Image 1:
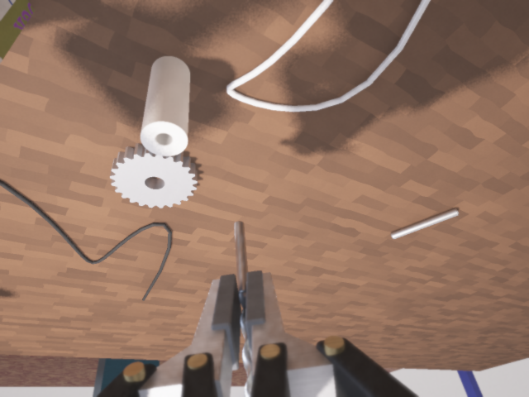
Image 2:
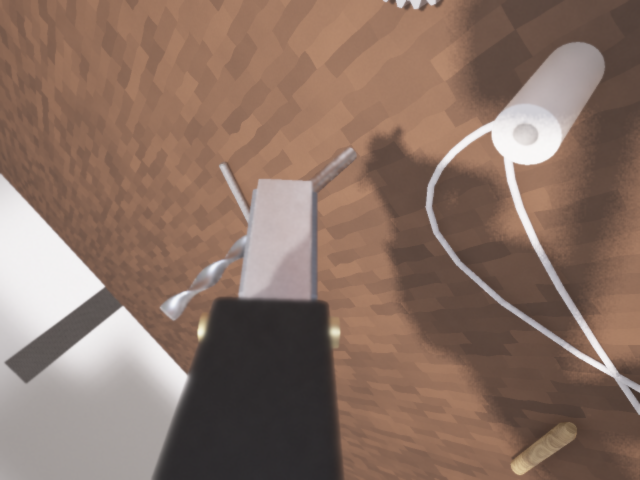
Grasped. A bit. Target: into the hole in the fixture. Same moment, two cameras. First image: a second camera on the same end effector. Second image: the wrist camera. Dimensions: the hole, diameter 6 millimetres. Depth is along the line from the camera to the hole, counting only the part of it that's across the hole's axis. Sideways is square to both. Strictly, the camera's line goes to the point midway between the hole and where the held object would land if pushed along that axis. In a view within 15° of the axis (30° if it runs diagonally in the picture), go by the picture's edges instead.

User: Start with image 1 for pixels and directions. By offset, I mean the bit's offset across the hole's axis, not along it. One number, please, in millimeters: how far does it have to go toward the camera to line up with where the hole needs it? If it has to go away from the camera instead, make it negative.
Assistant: +35 mm

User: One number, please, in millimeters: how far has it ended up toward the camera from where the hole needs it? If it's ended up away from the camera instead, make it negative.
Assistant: -35 mm
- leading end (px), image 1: (238, 223)
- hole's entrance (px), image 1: (164, 139)
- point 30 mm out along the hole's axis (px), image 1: (157, 208)
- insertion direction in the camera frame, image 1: [-0.10, -0.78, 0.61]
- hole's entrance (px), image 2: (524, 135)
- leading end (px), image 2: (351, 153)
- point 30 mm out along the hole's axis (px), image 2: (474, 203)
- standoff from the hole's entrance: 12 mm
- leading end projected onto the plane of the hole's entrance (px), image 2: (373, 134)
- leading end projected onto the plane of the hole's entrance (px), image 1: (237, 200)
